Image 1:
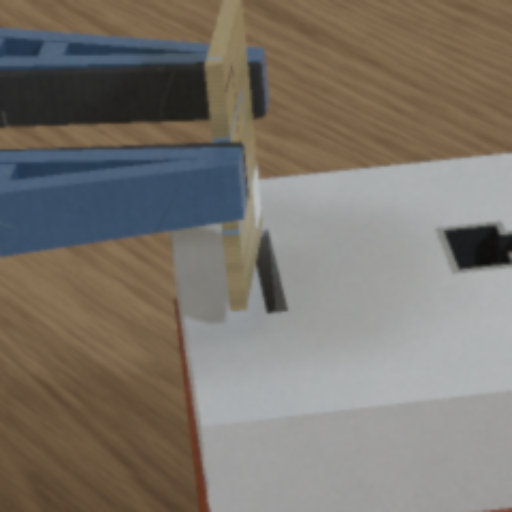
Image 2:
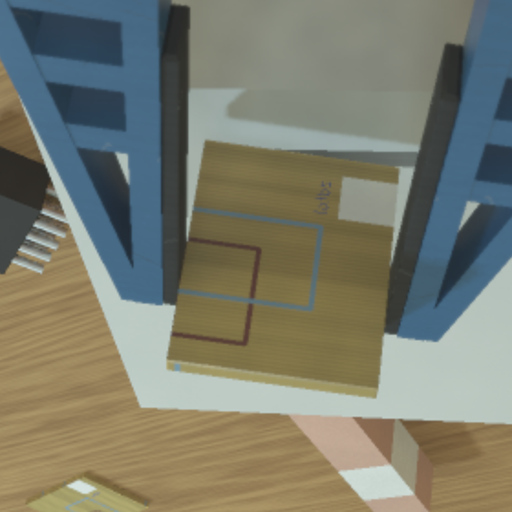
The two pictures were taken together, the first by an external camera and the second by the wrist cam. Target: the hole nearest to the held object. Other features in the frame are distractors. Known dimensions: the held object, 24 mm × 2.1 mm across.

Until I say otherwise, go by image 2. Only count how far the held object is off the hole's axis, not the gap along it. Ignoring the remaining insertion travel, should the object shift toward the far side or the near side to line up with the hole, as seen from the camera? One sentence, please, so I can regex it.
It should shift toward the far side.
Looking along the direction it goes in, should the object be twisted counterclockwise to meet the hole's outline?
Yes.
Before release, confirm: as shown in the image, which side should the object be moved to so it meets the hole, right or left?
Right
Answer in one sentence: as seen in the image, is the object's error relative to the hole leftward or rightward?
Its error is leftward.
